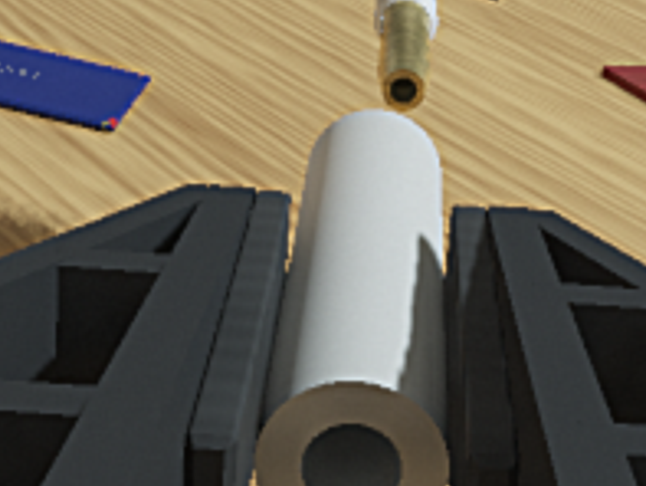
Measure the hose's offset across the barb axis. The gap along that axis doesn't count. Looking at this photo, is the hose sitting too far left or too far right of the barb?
It's sitting too far left.
